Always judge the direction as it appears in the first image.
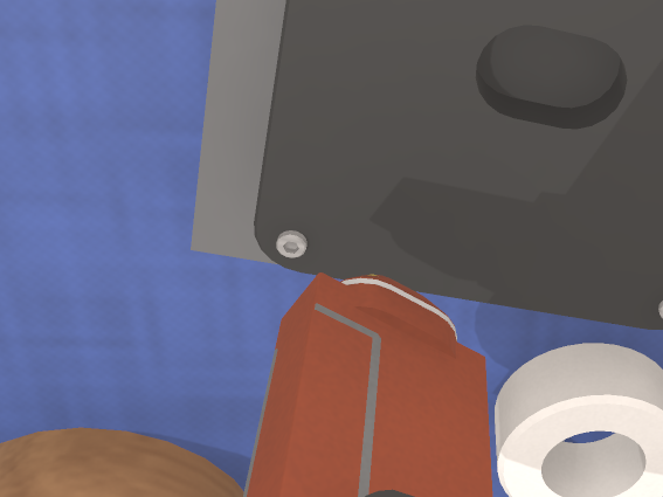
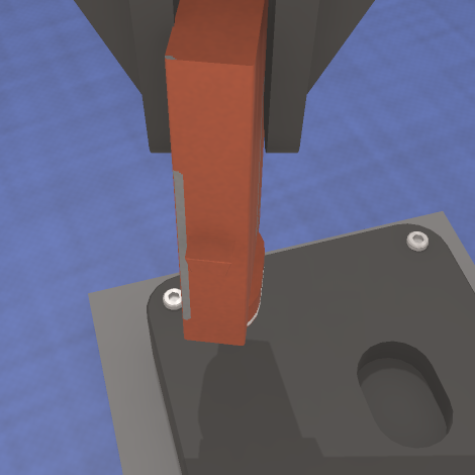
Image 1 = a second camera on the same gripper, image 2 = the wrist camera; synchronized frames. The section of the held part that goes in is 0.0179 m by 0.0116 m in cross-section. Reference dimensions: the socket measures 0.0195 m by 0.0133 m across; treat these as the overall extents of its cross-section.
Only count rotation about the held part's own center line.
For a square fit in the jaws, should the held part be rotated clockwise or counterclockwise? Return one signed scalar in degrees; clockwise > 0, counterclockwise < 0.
-7

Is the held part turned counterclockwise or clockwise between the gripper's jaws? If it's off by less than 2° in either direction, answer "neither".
clockwise

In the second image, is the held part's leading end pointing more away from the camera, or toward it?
away
